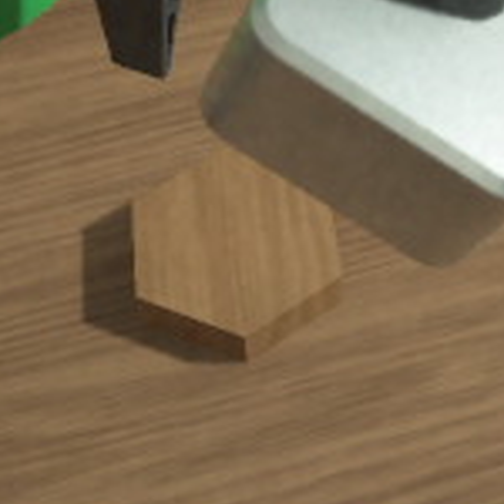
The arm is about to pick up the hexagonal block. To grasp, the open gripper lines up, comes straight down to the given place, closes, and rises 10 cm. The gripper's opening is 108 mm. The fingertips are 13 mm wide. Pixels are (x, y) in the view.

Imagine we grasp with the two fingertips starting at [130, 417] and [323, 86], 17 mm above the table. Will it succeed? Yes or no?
No
